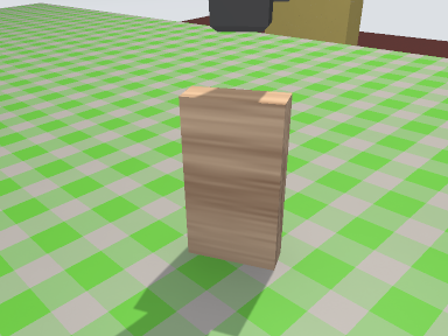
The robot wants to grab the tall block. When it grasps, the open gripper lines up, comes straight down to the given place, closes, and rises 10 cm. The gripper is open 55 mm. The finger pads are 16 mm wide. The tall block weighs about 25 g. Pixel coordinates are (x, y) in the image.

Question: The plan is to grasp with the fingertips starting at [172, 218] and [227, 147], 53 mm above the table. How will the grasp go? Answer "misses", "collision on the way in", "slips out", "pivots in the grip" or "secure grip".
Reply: collision on the way in
